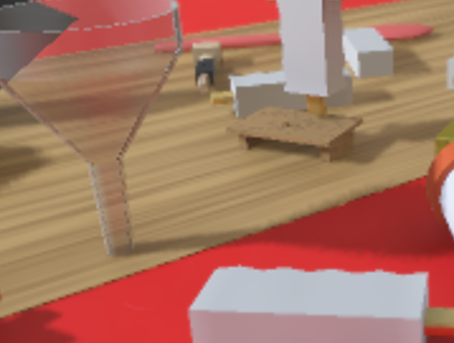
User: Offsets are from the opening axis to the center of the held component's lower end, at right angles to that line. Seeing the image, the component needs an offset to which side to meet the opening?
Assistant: The left
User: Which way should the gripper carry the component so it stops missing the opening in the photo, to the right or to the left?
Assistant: It should carry it to the left.
